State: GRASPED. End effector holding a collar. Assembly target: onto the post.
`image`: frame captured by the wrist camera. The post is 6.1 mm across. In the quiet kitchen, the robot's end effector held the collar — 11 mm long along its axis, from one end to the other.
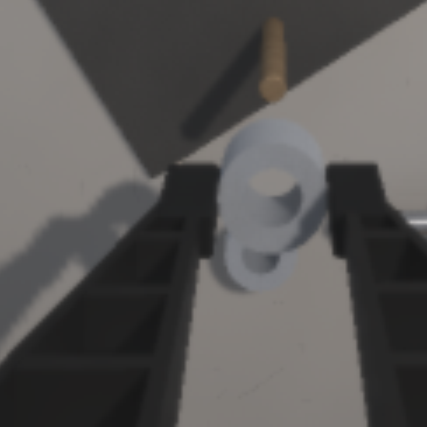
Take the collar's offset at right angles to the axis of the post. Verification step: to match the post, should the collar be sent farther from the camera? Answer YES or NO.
NO
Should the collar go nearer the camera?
Yes
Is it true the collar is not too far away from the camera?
No
